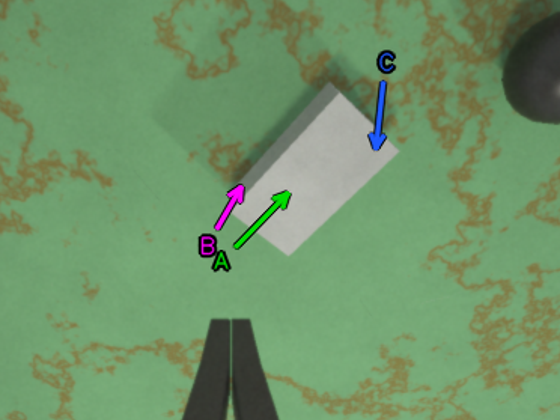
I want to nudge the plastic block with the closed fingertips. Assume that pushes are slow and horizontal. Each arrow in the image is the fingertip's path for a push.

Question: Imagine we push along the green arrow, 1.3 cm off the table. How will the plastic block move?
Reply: It slides along with almost no turn.
